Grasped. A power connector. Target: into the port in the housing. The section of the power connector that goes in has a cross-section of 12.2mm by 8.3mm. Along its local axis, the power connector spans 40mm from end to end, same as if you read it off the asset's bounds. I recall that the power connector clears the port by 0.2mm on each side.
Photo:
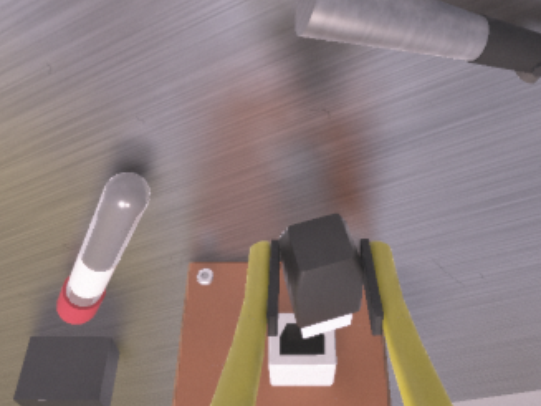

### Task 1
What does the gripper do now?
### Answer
Swing the power connector's rear end 3 degrees right, pivoting on its tip. Twist it 15 degrees clockwise, as seen from its rear end. Shift the power connector 4.9 mm left and 1.0 mm away from the camera. Then guide it straight in.

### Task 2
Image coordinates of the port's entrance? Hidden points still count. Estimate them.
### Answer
(302, 338)

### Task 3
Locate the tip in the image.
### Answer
(322, 315)

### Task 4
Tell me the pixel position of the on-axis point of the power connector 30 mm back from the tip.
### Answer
(320, 263)

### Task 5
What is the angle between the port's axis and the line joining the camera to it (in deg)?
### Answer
18 degrees

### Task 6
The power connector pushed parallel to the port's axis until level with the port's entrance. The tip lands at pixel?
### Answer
(319, 344)
